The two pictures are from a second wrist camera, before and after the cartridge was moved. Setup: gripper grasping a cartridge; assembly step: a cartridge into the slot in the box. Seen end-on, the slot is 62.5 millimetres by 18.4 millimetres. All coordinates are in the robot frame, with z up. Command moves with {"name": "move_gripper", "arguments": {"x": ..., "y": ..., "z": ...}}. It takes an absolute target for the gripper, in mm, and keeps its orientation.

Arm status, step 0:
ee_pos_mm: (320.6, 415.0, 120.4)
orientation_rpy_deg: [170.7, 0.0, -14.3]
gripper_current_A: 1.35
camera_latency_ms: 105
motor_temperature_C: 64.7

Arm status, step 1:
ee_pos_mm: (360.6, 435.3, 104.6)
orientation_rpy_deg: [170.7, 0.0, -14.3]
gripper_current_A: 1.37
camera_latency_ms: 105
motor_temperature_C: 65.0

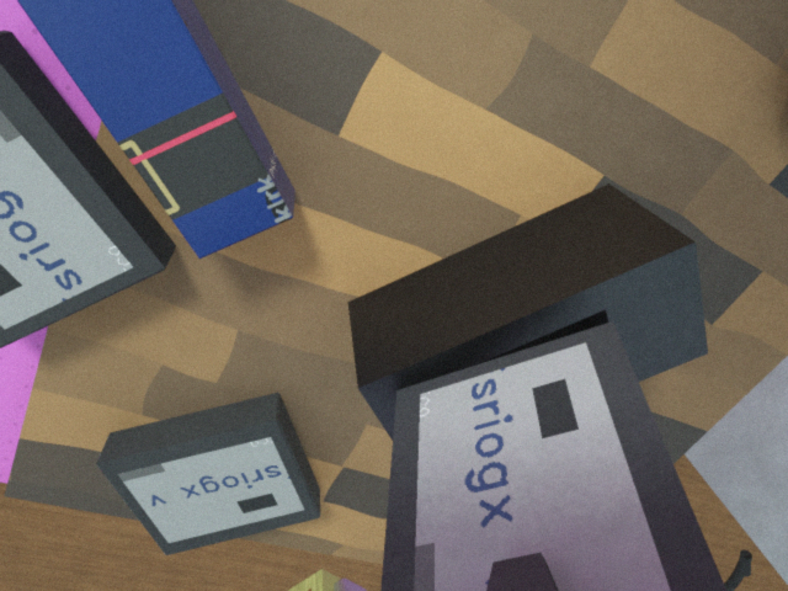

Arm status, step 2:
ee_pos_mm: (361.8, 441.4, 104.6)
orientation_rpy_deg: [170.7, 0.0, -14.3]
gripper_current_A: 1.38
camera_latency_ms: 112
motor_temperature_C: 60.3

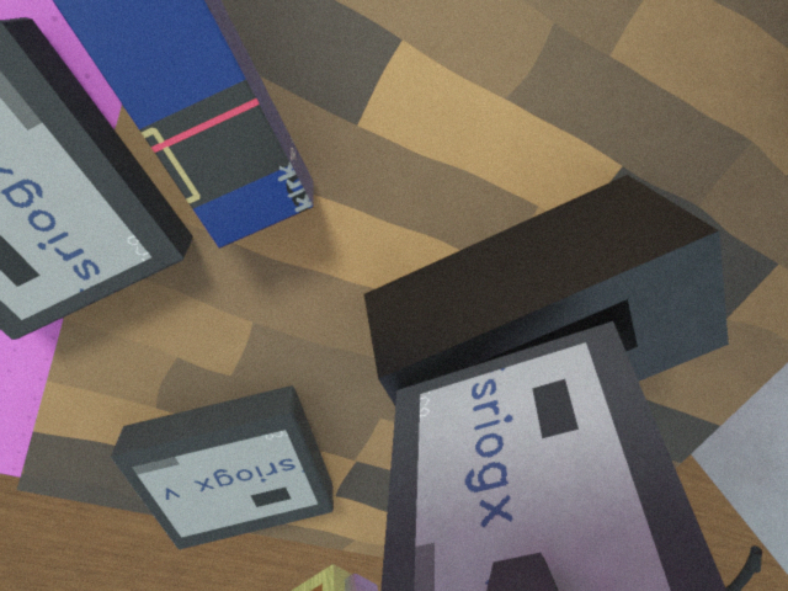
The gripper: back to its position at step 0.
{"name": "move_gripper", "arguments": {"x": 320.6, "y": 415.0, "z": 120.4}}

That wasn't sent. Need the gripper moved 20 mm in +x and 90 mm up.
{"name": "move_gripper", "arguments": {"x": 381.8, "y": 441.4, "z": 194.6}}

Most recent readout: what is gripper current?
1.38 A
